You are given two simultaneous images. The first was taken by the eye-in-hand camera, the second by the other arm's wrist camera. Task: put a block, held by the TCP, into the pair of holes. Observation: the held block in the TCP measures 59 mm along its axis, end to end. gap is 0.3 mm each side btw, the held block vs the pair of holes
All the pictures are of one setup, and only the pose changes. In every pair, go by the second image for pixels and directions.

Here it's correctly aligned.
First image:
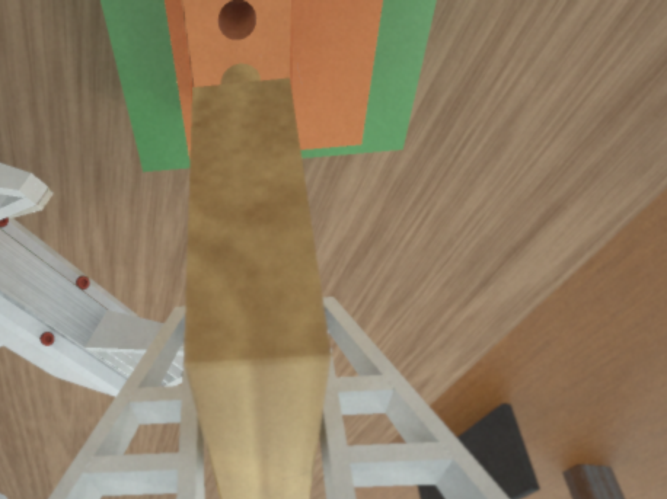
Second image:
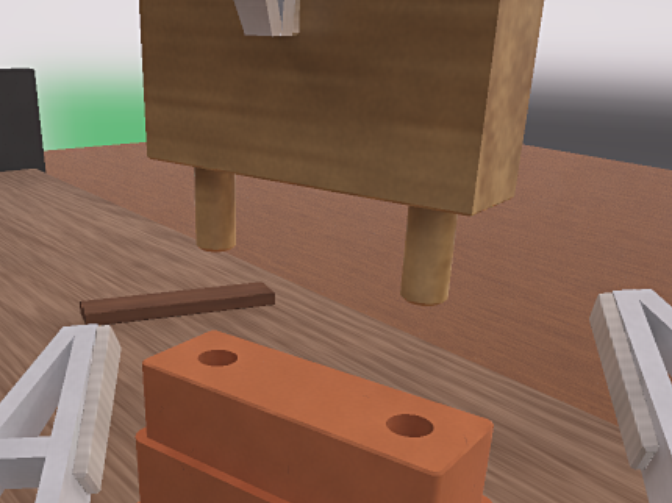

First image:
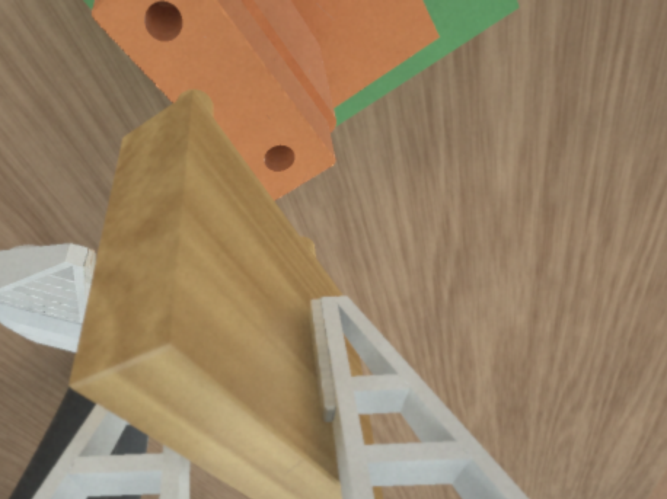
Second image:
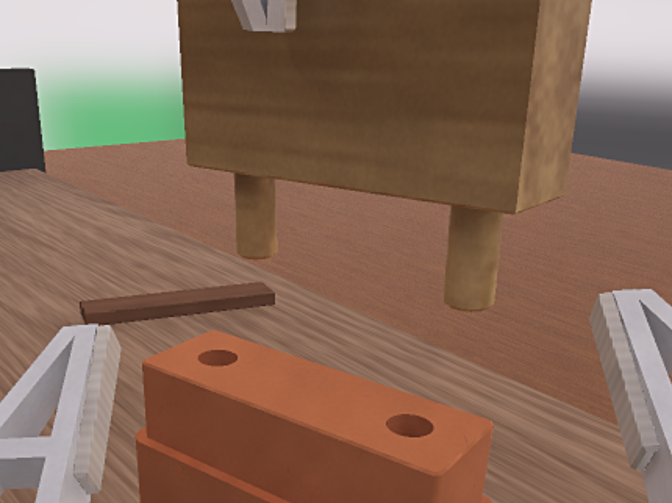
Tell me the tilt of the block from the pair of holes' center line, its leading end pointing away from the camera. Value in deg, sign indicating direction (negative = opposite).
-1
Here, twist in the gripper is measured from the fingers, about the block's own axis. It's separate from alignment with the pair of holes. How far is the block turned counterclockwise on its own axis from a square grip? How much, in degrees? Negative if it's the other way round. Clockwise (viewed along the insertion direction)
29
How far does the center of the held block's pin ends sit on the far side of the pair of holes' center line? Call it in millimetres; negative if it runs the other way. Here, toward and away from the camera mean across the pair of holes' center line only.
-4
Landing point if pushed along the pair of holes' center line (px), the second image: (343, 402)
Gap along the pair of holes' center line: 21 mm

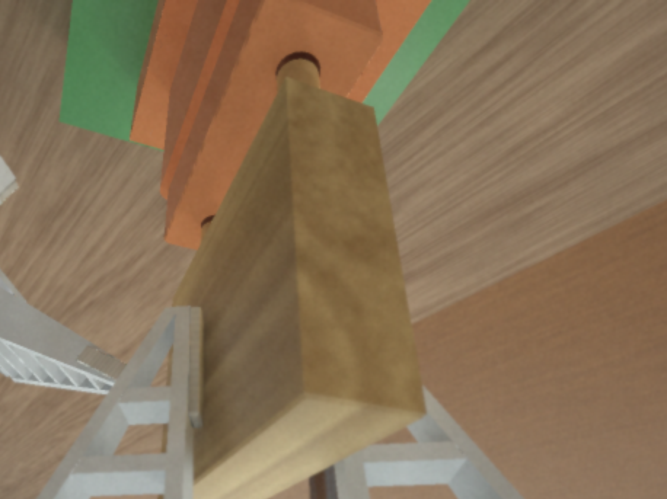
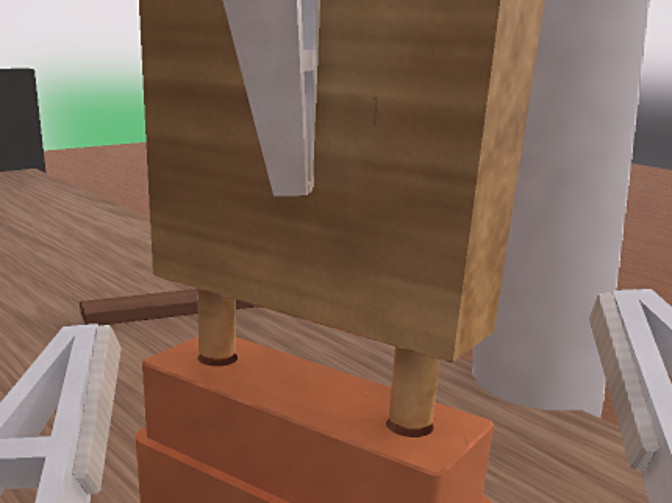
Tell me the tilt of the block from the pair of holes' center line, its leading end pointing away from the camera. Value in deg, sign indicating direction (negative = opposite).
0
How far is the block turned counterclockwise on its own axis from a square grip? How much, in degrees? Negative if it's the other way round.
-25
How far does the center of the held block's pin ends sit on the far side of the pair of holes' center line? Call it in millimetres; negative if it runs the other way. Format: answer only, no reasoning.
0
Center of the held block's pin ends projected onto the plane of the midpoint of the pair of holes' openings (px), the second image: (305, 389)
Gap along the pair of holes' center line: 1 mm

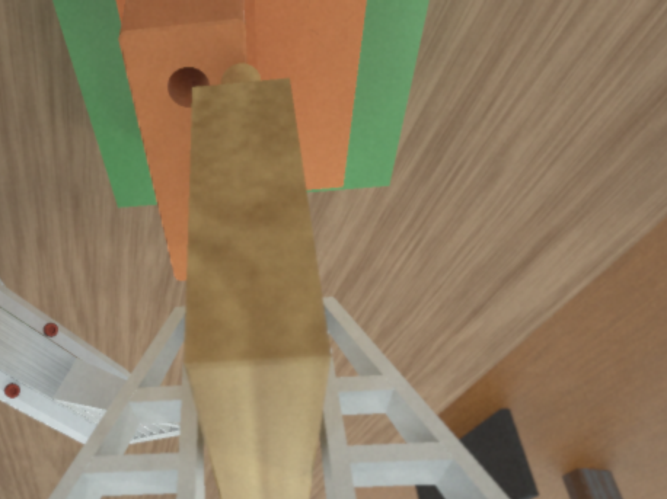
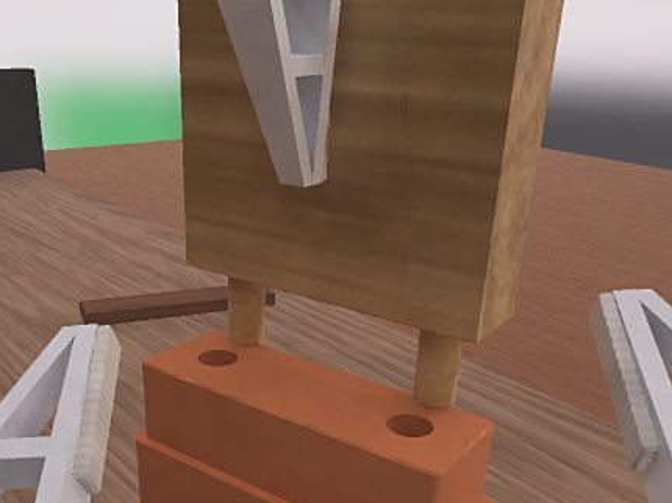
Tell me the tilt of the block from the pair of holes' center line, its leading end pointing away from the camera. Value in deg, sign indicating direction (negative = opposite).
0
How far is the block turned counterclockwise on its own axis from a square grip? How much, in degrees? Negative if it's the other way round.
0
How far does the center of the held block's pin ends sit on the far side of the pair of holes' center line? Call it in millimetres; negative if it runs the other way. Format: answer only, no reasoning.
7
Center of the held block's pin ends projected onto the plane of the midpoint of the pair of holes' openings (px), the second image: (332, 370)
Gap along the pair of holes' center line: 1 mm

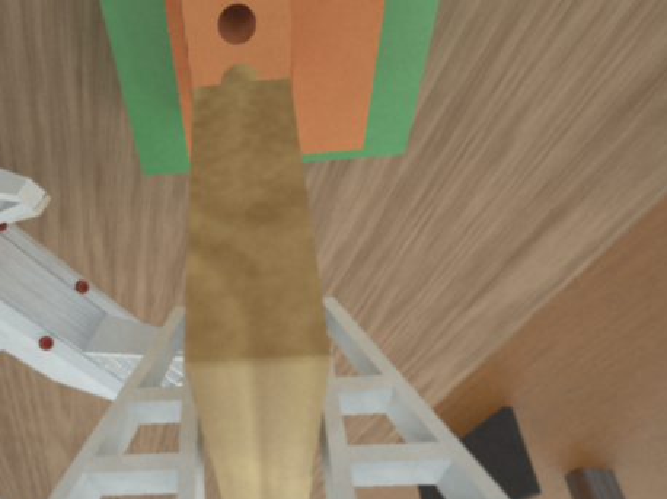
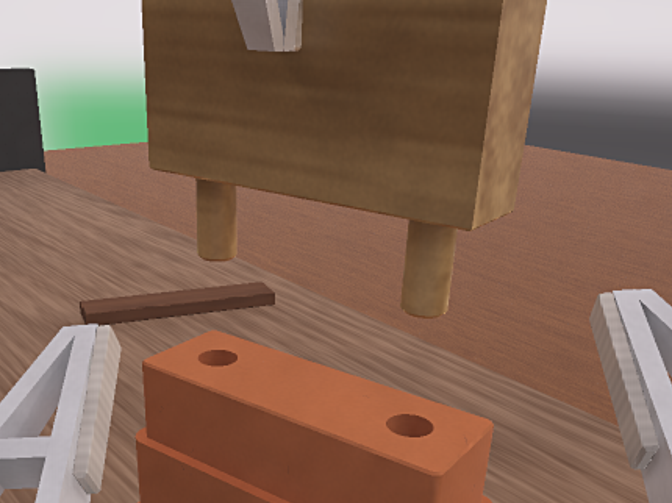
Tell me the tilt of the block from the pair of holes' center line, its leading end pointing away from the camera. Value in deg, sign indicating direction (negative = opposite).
0
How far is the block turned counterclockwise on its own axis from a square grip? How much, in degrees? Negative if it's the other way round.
0
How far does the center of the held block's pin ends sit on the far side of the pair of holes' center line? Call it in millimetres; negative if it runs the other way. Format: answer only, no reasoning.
0
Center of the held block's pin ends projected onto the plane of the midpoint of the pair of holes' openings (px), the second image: (306, 388)
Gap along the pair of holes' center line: 18 mm

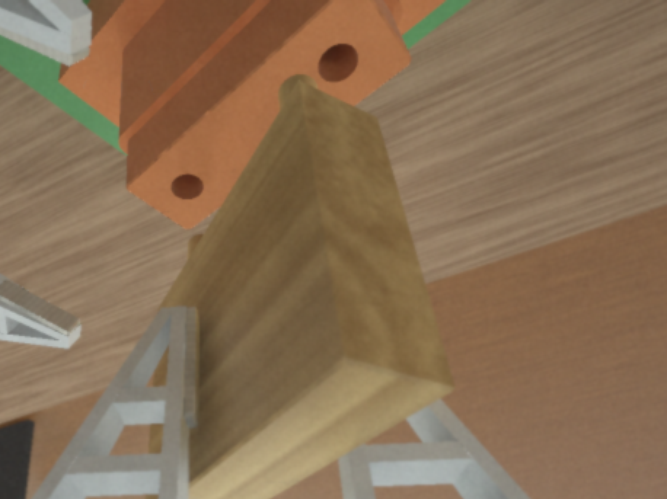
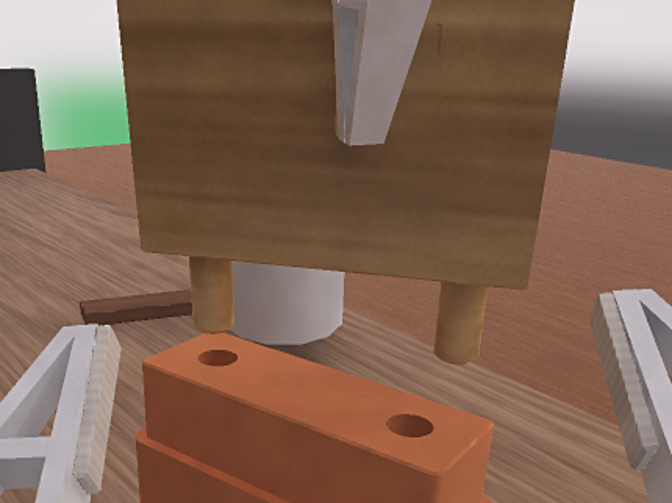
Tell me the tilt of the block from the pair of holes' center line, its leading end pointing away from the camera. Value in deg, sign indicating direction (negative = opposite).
4
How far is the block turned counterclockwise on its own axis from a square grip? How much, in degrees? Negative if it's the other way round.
-31
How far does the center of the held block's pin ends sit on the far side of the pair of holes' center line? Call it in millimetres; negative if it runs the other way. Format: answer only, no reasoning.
-2
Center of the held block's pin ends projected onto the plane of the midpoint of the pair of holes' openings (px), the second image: (327, 396)
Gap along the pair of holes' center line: 10 mm
